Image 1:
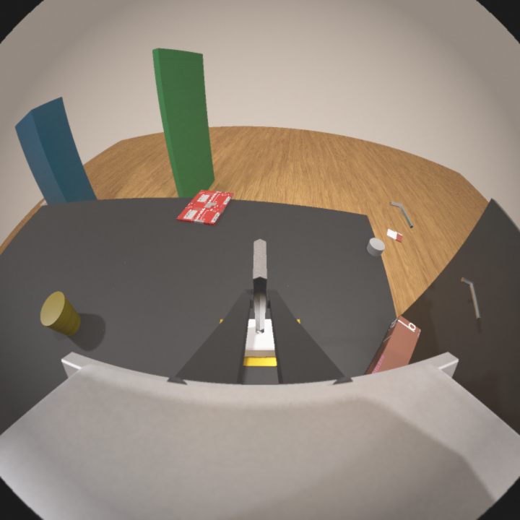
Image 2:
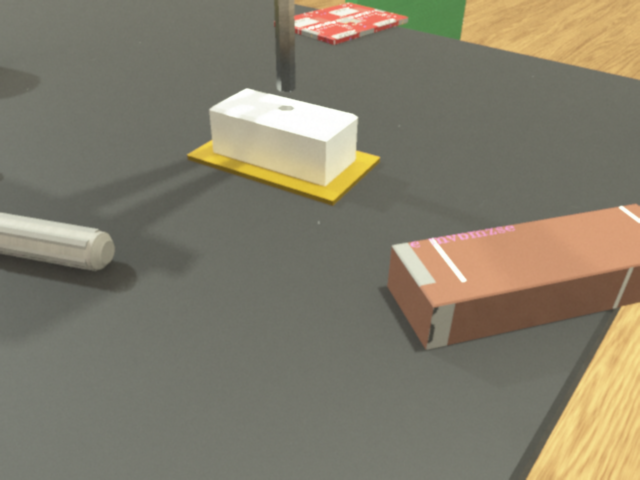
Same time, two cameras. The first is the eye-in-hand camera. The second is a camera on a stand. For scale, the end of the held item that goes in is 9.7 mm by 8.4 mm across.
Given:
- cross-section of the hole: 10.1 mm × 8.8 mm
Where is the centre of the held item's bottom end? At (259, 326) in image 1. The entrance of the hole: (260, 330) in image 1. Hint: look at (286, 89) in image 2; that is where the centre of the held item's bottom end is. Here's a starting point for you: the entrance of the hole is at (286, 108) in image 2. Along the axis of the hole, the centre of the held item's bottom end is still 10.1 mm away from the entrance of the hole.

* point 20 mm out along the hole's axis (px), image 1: (260, 321)
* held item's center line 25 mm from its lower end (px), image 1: (259, 314)
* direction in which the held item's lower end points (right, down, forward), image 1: [0.00, 0.66, 0.75]
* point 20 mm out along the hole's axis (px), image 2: (285, 71)
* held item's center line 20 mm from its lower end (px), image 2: (285, 51)
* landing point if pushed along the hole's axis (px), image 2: (286, 108)
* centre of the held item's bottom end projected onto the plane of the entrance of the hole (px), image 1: (259, 330)
